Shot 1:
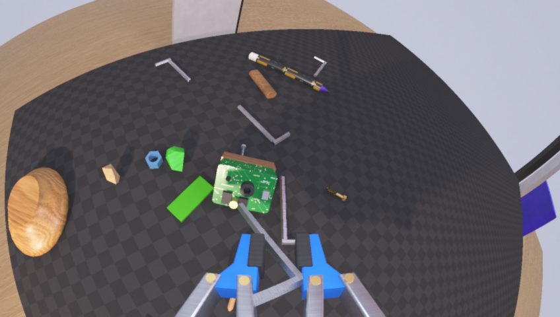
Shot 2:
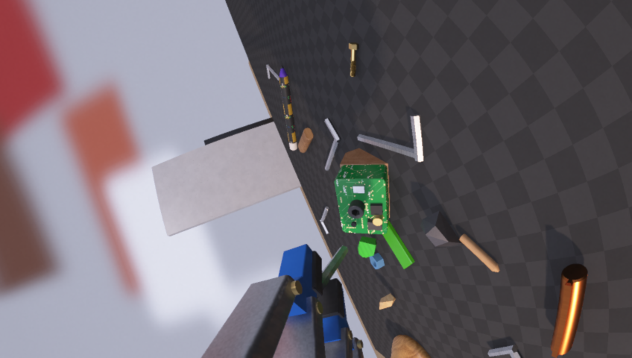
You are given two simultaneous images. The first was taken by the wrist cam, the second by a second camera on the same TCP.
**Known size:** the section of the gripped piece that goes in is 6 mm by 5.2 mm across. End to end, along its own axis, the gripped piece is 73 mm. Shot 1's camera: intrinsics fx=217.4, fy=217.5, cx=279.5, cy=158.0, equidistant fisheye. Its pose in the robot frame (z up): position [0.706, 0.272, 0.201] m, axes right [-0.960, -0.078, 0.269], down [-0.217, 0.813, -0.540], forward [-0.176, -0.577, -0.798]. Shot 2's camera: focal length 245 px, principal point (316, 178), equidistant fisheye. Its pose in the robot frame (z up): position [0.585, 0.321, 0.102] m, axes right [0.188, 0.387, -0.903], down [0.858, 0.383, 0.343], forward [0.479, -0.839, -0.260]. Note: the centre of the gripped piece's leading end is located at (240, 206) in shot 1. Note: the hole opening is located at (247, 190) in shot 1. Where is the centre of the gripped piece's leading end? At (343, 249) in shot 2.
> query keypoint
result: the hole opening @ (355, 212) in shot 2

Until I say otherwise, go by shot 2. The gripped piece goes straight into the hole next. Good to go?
Not yet. Tilt the gripped piece's rear end 7° right and 24° to the far side, pivoting on its tip. Turn it 15° clockwise, as seen from its rear end. Shift the gripped piece 5 mm to the near side. Then slide it straight in.
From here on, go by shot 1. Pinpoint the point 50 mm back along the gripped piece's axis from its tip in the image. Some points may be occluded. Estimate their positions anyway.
(277, 253)
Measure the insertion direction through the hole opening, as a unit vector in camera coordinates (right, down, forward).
[-0.12, -0.25, 0.96]
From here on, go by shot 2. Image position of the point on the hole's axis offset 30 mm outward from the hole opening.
(346, 242)
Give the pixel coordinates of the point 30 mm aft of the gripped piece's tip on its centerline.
(330, 269)
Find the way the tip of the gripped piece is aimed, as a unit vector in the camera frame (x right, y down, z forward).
[0.35, -0.10, 0.93]
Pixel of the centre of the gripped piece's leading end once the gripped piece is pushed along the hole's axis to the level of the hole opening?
(353, 217)
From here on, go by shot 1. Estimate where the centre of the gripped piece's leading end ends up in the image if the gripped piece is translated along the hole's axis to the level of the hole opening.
(242, 188)
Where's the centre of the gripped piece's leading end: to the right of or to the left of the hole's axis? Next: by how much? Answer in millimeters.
left, 4 mm
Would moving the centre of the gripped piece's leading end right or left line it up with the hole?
right
